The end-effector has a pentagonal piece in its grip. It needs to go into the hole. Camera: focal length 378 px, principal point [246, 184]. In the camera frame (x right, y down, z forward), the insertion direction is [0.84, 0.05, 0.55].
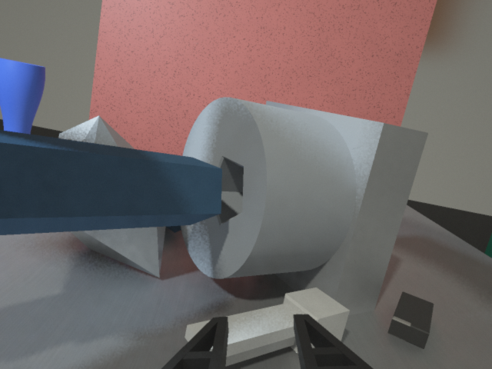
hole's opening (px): [226, 190]
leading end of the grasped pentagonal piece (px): [199, 191]
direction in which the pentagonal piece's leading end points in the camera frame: [0.61, 0.05, 0.79]
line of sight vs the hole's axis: 60°
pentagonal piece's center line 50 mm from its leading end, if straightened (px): [92, 185]
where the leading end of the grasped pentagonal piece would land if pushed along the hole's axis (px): [225, 192]

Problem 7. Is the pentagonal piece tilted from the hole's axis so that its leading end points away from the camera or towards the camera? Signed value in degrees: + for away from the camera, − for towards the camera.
19

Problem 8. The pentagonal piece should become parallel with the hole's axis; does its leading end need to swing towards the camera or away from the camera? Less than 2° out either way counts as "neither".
towards

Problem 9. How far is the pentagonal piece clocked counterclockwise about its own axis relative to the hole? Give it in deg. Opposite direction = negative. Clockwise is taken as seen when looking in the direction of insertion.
0
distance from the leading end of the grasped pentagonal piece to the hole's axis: 1 mm
